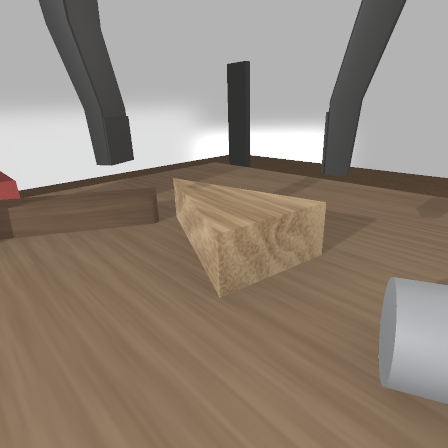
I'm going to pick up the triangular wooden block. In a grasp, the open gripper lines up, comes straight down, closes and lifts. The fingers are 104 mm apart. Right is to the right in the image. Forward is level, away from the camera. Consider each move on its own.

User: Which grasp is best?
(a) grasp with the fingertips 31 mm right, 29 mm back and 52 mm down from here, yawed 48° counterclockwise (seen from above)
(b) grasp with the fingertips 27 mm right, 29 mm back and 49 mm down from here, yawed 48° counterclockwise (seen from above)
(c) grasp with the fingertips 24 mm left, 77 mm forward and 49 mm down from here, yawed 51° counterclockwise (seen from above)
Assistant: (c)
